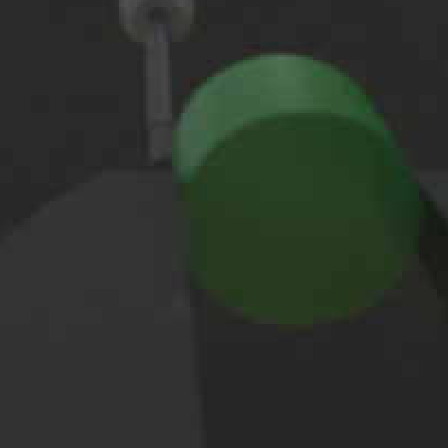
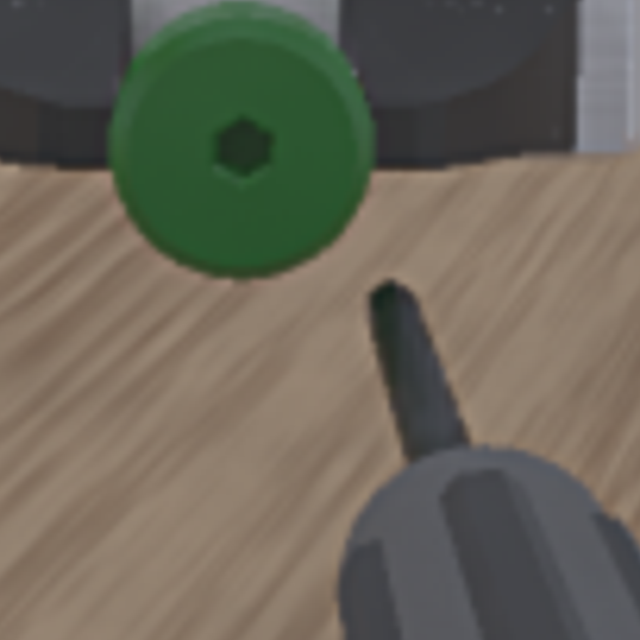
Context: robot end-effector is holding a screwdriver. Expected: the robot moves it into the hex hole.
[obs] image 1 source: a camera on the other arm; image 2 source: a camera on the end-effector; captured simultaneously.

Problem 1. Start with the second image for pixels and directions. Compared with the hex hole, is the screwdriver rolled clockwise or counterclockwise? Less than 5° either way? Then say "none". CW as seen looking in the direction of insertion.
none
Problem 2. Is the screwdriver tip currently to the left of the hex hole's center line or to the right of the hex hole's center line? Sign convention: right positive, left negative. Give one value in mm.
13.4
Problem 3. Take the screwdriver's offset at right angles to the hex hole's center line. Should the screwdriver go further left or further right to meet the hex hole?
left
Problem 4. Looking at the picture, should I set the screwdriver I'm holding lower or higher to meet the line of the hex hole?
higher
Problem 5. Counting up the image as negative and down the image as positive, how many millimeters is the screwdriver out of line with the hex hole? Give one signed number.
+11.8 mm
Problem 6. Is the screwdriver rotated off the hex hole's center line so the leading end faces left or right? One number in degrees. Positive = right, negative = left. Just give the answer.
0
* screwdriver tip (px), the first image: [164, 170]
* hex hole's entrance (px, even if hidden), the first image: [274, 141]
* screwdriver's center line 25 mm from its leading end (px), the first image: [161, 93]
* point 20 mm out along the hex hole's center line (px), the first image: [251, 74]
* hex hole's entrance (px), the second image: [242, 150]
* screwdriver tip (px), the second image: [390, 304]
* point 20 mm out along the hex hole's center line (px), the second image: [245, 192]
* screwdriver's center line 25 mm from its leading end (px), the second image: [416, 383]
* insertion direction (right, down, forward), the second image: [0.01, -0.22, 0.98]
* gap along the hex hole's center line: 12.5 mm
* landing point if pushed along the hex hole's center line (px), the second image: [379, 271]
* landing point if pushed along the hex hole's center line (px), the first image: [167, 223]
